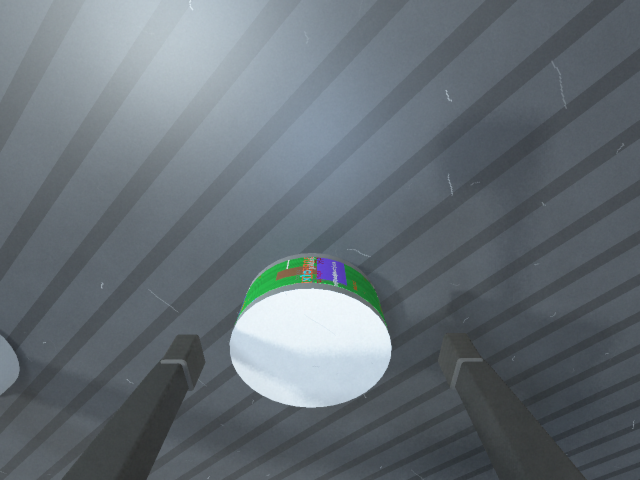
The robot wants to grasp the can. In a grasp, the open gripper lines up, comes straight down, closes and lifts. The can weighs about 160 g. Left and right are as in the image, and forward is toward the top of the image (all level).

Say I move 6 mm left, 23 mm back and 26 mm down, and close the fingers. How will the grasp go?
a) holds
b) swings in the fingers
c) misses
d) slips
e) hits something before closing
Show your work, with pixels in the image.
Open fingertips: (216, 343) and (406, 342)
Their height above the table: 21 mm
Way in: clear.
The fingers overlap it by 14 mm from their tips.
Width at the pads: 84 mm
Once gripped, the pads press on it head-on.
Weight: about 160 g
Center of mass: (311, 331), 5 mm horizontally from the middle of where it's gripped
The pads can hold that.
Answer: a

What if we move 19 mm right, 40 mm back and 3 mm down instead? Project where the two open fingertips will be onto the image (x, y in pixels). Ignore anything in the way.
(253, 400) and (460, 399)

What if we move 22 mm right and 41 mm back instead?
(258, 406) and (468, 405)

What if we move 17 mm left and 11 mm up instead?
(154, 368) and (411, 367)

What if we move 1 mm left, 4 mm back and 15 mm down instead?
(213, 333) and (427, 332)
